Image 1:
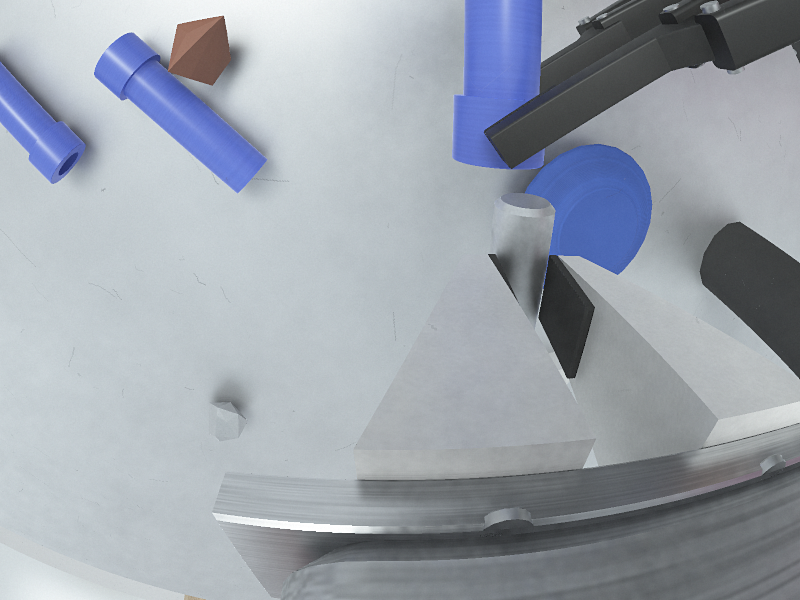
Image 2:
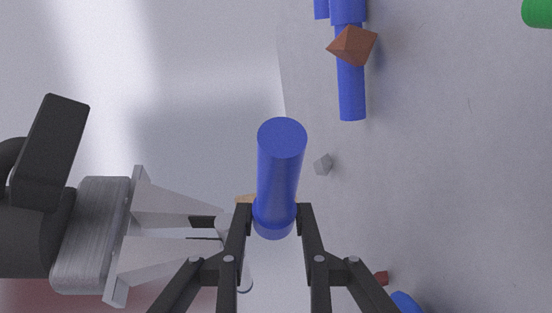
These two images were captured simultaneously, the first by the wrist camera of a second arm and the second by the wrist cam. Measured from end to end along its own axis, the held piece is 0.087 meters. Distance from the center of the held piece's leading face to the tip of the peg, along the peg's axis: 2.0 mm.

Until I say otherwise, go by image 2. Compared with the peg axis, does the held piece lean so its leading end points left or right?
Left

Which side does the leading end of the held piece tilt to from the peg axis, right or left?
Left

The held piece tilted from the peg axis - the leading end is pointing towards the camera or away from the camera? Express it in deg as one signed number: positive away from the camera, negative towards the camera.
+1

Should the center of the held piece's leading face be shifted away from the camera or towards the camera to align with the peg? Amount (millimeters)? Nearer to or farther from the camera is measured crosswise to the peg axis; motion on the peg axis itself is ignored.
5 mm away

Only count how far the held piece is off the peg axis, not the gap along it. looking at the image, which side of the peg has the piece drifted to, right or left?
right
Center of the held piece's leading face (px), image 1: (497, 160)
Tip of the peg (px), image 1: (525, 200)
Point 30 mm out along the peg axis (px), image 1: (536, 58)
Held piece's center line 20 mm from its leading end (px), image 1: (501, 88)
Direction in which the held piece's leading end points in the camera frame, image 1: [0.00, 0.87, 0.49]
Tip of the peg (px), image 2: (224, 221)
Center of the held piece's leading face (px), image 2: (273, 220)
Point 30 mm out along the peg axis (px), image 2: (218, 199)
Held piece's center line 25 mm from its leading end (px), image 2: (275, 202)
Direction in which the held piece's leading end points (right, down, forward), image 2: [-0.04, 0.53, 0.85]
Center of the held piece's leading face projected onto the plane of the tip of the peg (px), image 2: (273, 221)
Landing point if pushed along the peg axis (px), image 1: (497, 167)
